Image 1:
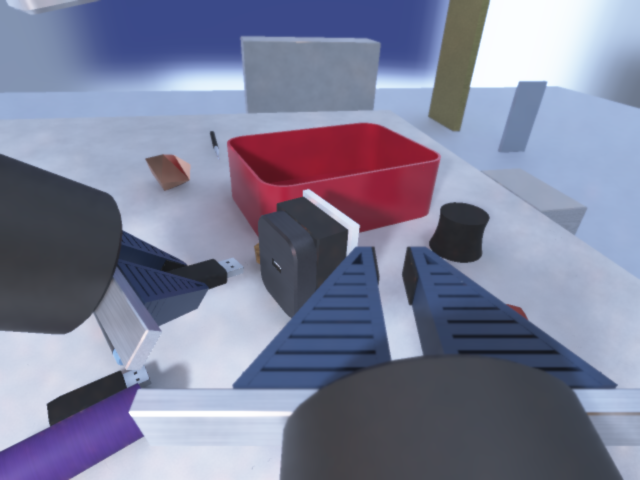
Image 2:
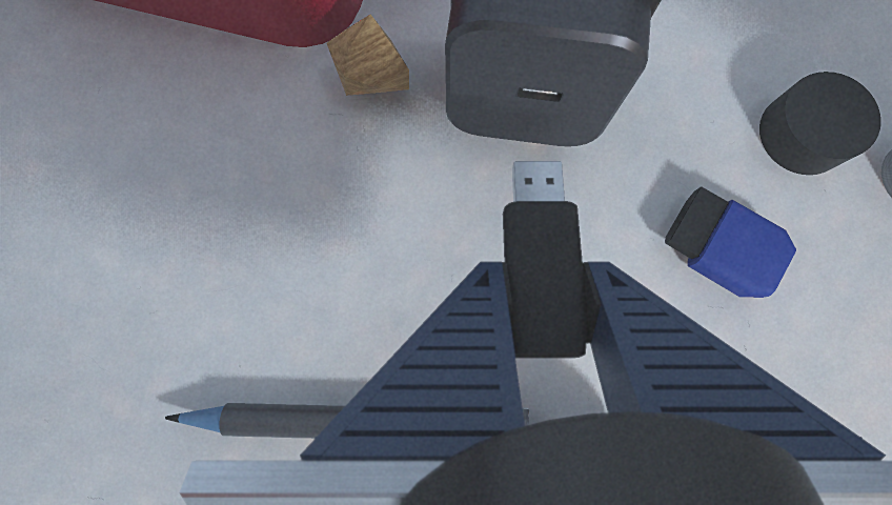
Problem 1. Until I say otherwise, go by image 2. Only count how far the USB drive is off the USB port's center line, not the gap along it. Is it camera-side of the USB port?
Yes.
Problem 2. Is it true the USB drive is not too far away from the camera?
Yes
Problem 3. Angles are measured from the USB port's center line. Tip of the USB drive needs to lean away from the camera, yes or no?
No
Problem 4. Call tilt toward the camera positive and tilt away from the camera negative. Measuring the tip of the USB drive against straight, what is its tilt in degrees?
-6°
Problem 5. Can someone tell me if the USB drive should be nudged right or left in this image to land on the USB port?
It should be nudged left.
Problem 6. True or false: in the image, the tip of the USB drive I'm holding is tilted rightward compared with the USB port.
False
